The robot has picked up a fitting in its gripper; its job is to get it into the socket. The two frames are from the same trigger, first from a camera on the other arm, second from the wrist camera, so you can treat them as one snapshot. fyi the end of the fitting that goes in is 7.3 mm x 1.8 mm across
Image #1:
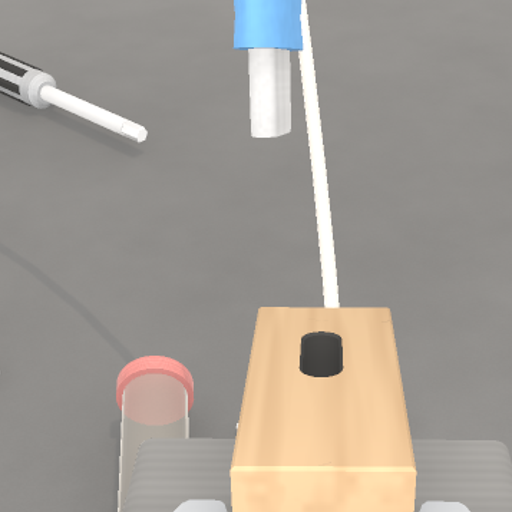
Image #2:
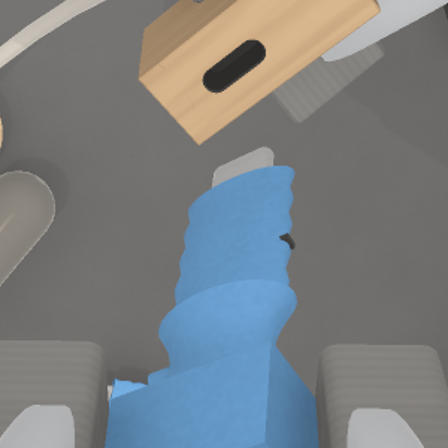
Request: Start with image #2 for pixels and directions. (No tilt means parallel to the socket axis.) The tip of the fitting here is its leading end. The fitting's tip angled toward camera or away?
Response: toward

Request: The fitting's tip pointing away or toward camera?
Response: toward

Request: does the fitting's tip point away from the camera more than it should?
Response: no

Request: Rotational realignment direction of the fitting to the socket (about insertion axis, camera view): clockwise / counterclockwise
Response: counterclockwise

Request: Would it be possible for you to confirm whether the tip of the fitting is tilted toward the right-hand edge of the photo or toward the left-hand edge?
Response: It is tilted toward the right-hand edge.

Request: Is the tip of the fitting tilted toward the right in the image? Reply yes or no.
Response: yes

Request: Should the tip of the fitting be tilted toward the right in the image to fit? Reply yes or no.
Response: no

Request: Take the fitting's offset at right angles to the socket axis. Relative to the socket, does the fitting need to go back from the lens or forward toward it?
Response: Forward toward the lens, 4.1 mm.
